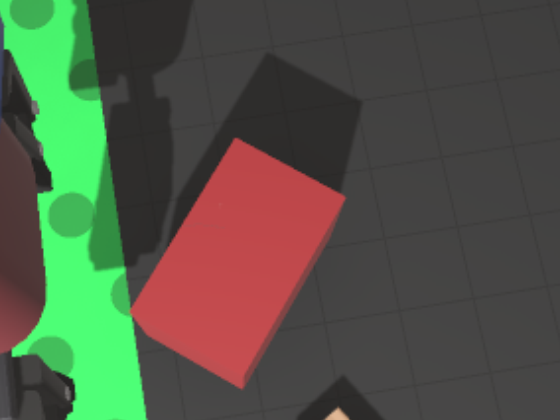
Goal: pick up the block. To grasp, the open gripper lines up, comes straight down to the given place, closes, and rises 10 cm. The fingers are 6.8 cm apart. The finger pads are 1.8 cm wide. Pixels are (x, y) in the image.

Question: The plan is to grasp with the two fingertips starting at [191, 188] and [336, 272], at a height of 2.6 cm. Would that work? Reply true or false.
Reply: true
